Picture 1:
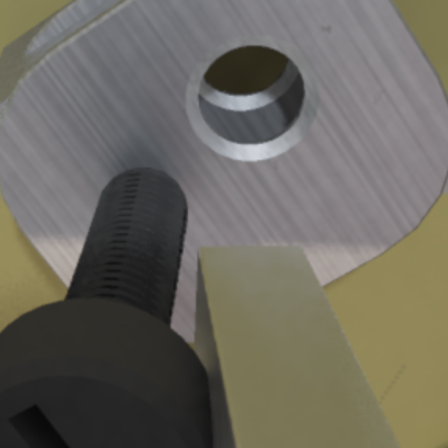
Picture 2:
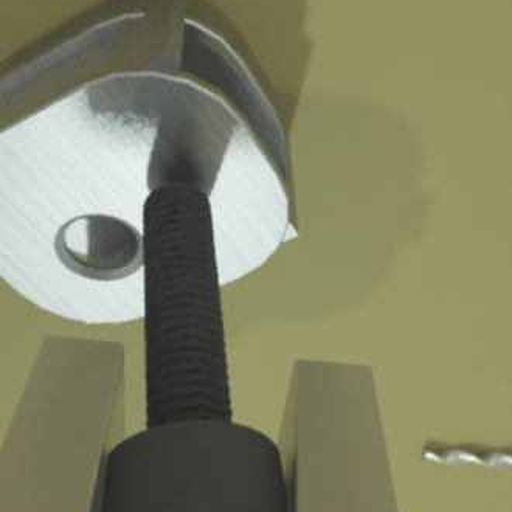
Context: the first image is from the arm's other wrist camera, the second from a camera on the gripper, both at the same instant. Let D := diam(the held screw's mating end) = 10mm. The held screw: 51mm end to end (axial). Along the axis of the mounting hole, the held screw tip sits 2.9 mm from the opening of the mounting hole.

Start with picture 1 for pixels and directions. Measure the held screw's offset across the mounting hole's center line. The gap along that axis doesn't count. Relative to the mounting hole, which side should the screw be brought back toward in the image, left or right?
Right
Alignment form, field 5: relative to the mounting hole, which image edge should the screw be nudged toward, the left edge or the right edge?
Right edge
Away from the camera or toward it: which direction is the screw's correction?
Toward the camera.
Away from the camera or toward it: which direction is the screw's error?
Away from the camera.
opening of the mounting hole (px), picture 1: [252, 99]
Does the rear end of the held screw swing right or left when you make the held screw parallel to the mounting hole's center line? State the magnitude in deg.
4.7° right
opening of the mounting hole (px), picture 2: [100, 248]
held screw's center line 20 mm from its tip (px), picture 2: [183, 316]
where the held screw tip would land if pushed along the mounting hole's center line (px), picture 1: [144, 196]
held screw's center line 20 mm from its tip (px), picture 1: [123, 288]
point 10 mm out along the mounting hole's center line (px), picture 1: [259, 133]
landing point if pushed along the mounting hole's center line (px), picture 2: [177, 194]
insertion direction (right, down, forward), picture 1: [0.08, -0.42, 0.90]
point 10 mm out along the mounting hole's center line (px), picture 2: [93, 296]
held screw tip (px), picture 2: [176, 207]
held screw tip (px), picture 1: [143, 207]
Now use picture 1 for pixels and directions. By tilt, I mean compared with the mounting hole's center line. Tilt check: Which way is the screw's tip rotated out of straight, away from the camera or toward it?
The tip is rotated 3.0° away from the camera.
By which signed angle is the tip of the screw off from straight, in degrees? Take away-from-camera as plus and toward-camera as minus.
+3.0°
